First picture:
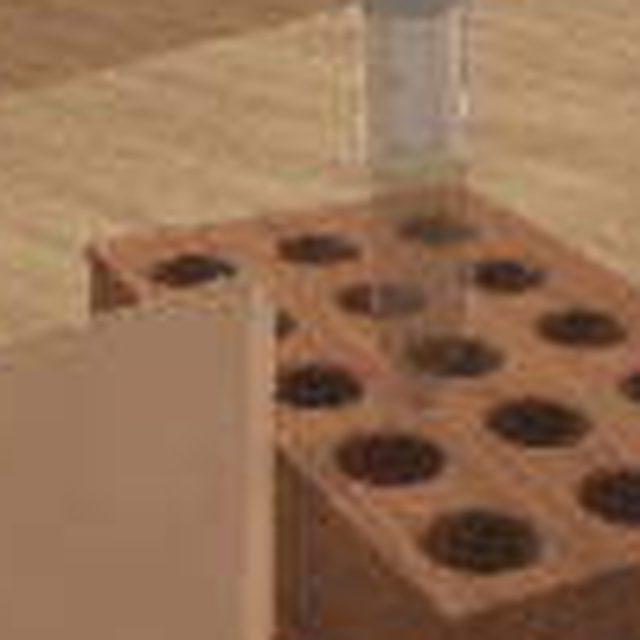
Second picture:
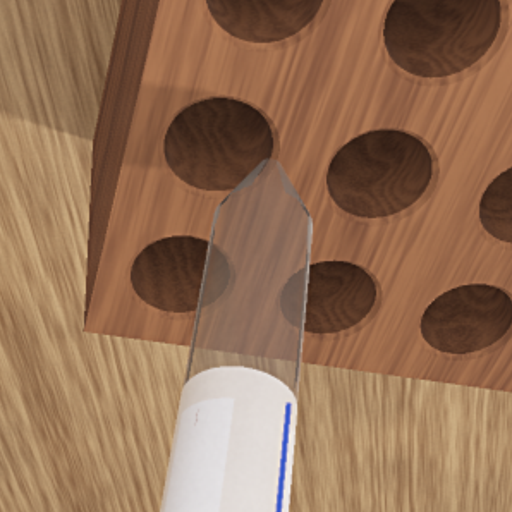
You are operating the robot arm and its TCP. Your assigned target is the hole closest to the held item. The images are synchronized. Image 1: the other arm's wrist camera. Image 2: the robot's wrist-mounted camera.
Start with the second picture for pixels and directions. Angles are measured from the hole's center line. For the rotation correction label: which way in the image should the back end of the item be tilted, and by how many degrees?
Right, 11°

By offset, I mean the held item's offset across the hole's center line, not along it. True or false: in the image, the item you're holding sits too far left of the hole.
False

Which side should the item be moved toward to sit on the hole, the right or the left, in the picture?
left

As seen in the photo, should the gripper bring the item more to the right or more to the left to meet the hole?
It should bring it more to the left.

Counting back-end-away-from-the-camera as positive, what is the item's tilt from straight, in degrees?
4 degrees

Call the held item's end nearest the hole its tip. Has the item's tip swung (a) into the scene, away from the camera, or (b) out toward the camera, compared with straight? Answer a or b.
b

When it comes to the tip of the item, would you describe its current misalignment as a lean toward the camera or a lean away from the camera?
Toward
